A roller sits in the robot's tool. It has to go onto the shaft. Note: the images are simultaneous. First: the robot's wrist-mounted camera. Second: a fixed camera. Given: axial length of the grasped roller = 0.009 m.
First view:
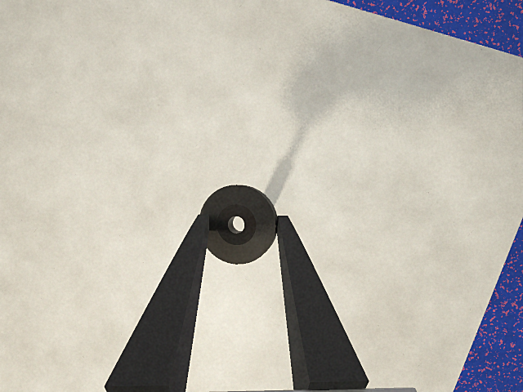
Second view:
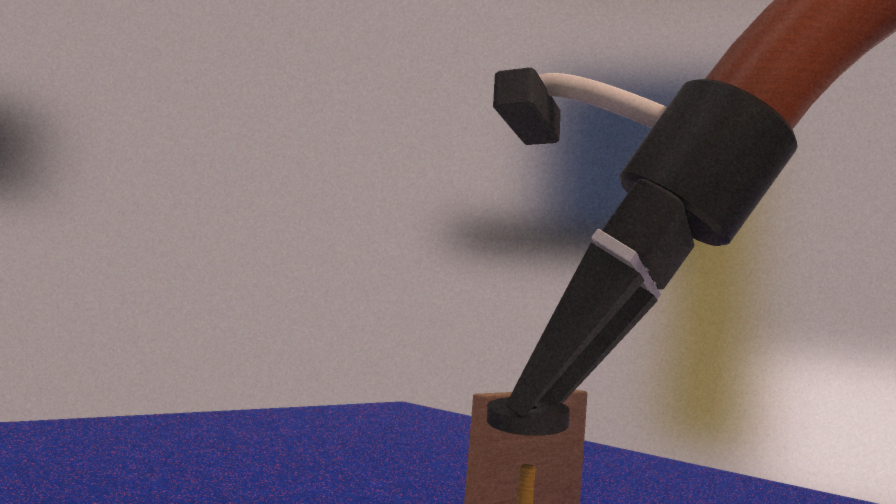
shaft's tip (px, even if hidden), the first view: [254, 219]
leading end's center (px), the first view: [240, 223]
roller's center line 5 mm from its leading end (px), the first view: [238, 223]
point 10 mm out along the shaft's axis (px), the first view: [252, 221]
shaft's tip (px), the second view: [528, 465]
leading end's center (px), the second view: [527, 423]
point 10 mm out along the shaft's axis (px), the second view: [529, 446]
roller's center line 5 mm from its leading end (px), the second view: [527, 414]
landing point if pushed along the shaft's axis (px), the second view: [524, 466]
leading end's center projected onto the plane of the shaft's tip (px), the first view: [245, 218]

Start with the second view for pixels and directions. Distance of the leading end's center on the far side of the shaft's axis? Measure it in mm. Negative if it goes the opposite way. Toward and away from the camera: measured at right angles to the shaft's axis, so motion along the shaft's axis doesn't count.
-5.5

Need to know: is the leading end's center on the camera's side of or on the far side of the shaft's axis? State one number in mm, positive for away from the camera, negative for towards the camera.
-5.5

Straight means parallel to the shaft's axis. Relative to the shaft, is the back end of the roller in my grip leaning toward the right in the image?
No

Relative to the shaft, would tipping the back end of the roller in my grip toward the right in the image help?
Yes

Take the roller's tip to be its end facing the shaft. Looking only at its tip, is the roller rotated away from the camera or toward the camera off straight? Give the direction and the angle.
Away from the camera, 8°

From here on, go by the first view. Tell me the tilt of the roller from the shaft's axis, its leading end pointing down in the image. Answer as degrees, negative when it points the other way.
0
